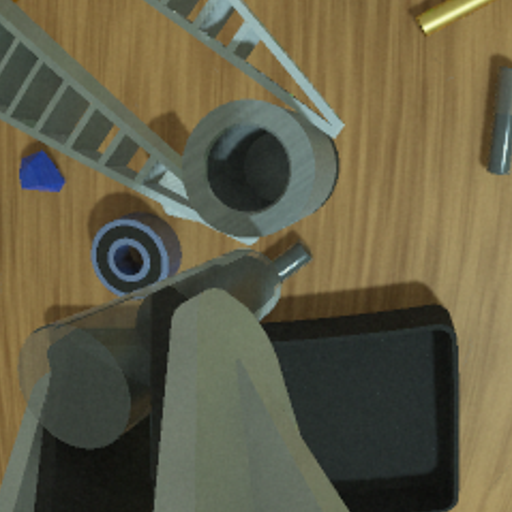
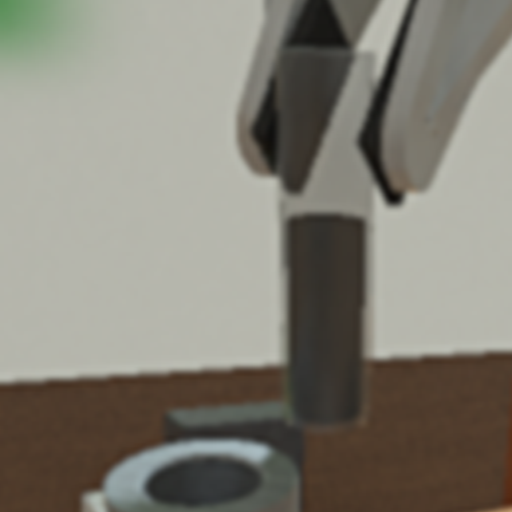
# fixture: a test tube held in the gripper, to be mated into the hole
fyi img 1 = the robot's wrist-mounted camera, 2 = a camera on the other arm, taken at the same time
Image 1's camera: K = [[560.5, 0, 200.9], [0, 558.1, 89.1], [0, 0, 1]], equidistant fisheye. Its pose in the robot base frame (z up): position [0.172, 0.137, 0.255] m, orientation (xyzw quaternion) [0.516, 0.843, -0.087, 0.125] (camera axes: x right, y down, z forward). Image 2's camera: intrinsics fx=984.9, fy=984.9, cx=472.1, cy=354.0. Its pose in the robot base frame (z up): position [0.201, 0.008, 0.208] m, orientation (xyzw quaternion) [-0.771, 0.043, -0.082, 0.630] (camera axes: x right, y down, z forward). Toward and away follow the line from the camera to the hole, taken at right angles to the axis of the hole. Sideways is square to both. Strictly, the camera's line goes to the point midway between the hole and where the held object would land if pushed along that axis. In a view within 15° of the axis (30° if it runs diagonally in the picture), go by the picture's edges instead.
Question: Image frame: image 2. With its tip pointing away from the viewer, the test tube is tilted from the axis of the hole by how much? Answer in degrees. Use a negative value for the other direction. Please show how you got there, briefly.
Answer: If it were straight, the test tube would be seen about 68° from end-on
It's seen about 67° from end-on
Its tail end leans 68 - 67 = 1° toward the viewer, so its tip points away from the viewer
=> +1
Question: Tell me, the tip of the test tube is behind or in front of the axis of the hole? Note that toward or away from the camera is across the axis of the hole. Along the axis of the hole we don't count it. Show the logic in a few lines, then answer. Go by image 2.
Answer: Image 2: tip at (326,417), hole at (203,478)
Image 1: tip at (247,283), hole at (245,168)
Let g be the gap along the axis, d the offset away from image 2's camera, and s the offset to the right in image 2
s ≈ 15.3 mm
In image 2 it looks 6.7 mm out along the axis: 0.9 g + 0.43 d - 0.03 s = 6.7
In image 1 it looks 0.8 mm out along the axis: 0.31 g - 0.82 d + 0.48 s = 0.8
Solving: g = 3.5 mm, d = 9.3 mm
=> behind
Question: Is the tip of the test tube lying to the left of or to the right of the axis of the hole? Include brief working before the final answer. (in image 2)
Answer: Tip at (326,417), hole at (203,478)
Gap along the axis ≈ 3.5 mm
Pushed straight in, it lands at (326,441)
Its miss has a component of 123.9 px to the right
Scale that way ≈ 8.08 px/mm
Offset = 123.9 / 8.08 = 15.3 mm
=> right
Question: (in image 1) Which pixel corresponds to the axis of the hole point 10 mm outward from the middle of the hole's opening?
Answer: (224,170)
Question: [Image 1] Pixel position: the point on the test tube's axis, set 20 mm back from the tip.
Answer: (195,315)
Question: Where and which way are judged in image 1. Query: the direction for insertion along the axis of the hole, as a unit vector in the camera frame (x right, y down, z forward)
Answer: [0.38, 0.11, 0.92]
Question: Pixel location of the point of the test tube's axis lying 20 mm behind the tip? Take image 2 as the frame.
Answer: (326,268)
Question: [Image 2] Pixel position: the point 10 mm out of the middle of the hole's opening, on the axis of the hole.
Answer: (199,400)
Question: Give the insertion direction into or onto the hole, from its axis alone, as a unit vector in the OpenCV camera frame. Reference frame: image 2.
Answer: [-0.04, 0.95, 0.32]
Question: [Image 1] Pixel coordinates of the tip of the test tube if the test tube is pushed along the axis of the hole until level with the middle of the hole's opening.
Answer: (253,278)
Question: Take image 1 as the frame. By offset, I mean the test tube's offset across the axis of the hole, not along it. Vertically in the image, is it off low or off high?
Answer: Low
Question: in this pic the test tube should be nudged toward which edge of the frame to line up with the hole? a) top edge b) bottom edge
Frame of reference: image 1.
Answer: a
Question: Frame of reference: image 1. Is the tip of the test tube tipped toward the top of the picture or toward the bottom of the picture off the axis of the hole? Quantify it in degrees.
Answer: 0°
